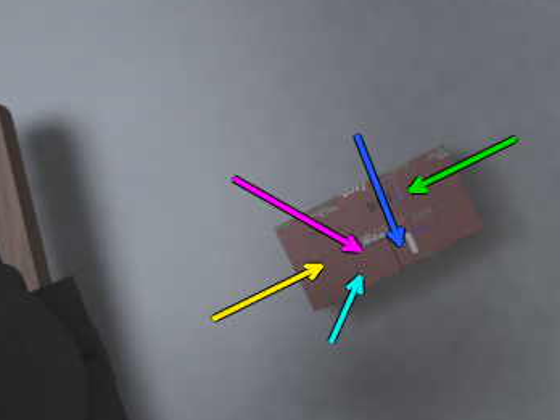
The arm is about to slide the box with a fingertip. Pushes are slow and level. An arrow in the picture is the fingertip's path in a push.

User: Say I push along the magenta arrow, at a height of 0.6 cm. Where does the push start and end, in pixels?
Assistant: From (235, 179) to (358, 249)

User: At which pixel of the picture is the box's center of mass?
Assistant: (382, 228)

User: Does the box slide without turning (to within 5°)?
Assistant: No
